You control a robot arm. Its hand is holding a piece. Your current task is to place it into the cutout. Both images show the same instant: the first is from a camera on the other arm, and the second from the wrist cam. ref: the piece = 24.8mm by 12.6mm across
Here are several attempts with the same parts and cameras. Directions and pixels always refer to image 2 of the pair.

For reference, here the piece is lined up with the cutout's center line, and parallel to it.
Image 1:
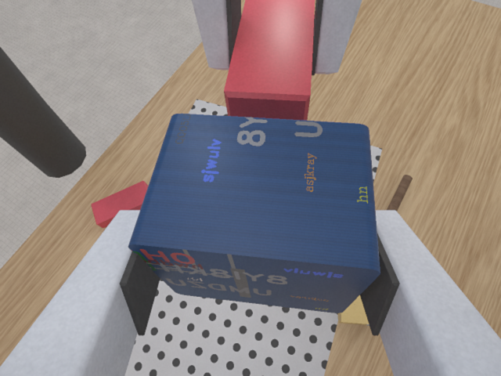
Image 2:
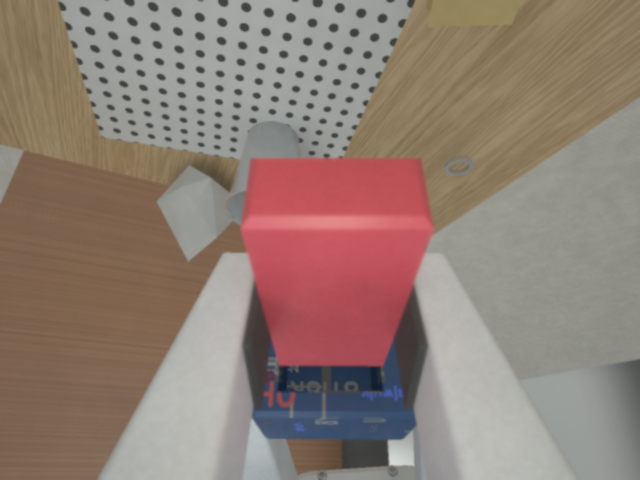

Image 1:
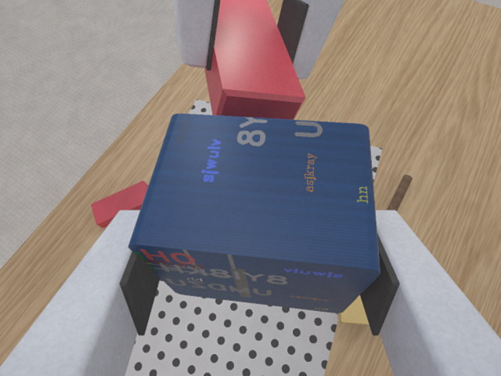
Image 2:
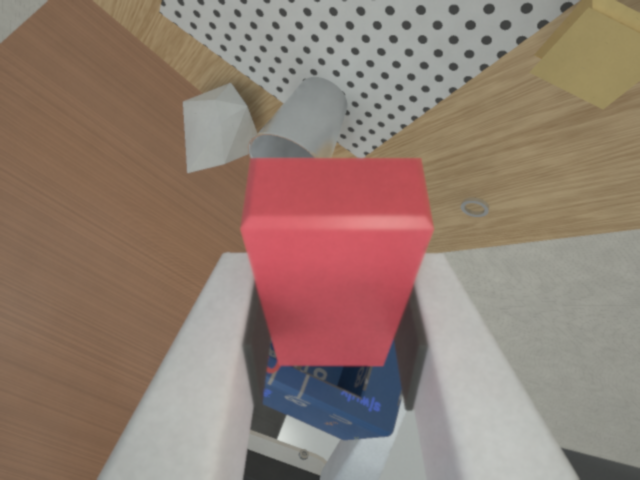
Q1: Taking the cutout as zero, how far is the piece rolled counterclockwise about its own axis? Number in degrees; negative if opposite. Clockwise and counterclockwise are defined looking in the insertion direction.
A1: 20
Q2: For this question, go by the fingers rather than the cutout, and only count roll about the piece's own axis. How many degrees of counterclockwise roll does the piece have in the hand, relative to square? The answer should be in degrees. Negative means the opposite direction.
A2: 0
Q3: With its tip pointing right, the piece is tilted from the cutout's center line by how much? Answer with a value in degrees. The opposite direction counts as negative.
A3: 17
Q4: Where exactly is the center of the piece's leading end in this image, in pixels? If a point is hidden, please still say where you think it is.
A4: [330, 341]

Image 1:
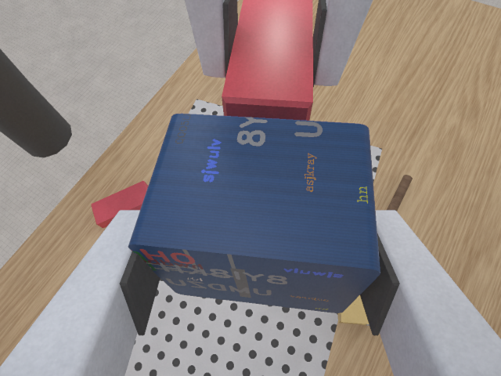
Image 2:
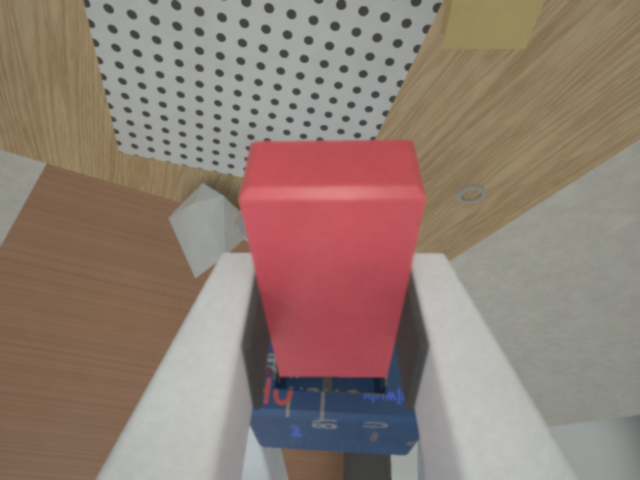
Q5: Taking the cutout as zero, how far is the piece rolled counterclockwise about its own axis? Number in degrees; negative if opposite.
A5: 2
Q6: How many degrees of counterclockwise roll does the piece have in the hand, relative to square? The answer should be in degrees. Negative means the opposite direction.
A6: 0
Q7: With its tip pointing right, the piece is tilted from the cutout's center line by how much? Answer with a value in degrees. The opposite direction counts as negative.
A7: 1
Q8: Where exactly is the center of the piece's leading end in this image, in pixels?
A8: [333, 353]
